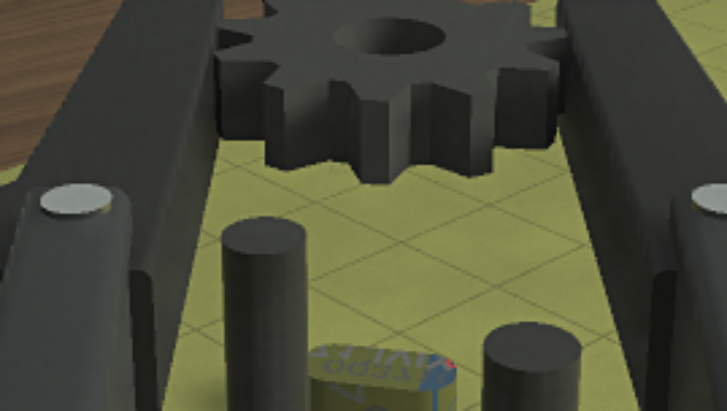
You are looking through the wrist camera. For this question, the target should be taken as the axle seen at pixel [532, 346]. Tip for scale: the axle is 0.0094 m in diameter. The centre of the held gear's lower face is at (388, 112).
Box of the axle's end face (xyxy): [483, 322, 581, 371]
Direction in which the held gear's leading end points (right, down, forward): [0.00, 0.94, 0.35]
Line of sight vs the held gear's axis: 68°
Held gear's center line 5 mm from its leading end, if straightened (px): (389, 60)
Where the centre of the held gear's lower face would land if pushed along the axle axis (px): (387, 346)
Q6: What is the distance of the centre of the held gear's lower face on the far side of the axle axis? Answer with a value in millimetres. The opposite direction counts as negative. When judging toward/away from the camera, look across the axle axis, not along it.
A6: -1
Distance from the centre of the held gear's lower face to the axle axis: 14 mm
